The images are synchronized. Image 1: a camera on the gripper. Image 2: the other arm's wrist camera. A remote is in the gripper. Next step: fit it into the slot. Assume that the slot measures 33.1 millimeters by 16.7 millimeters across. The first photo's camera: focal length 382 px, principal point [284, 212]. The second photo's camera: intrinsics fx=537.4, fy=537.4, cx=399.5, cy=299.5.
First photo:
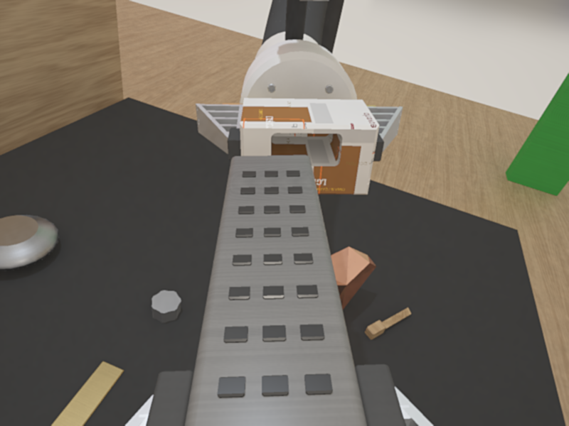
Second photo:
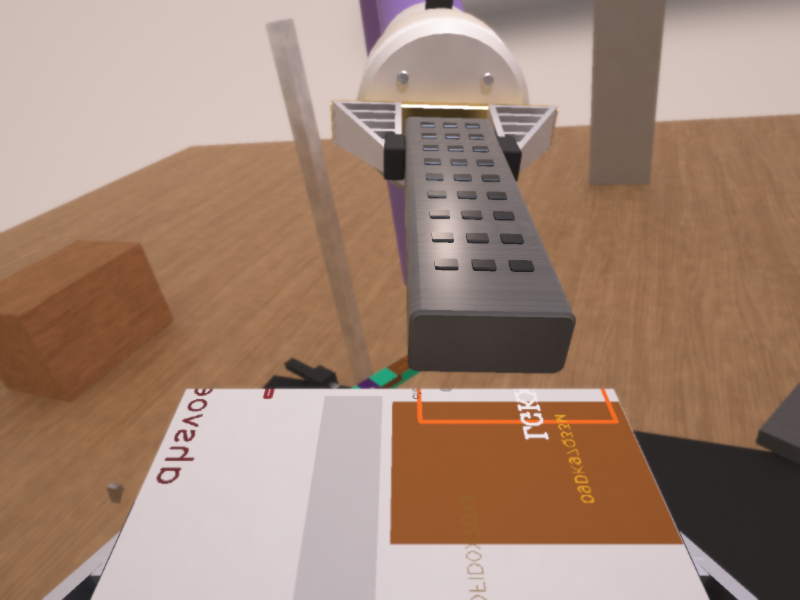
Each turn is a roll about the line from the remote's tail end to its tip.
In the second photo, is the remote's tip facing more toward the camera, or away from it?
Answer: toward
